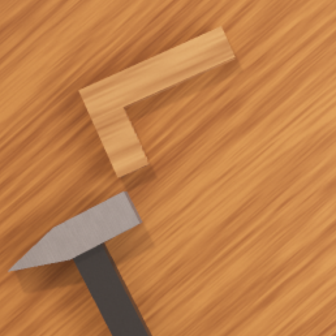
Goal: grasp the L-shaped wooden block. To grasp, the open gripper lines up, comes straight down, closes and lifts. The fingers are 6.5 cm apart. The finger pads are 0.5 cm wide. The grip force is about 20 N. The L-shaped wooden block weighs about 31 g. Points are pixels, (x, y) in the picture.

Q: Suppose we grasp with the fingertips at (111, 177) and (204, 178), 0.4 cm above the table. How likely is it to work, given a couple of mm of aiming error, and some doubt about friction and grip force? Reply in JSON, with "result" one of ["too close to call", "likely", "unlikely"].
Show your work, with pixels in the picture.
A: Way in: clear.
The fingers overlap it by 1.1 cm from their tips.
They only catch its edge, so the first finger pushes it aside.
Answer: {"result": "unlikely"}
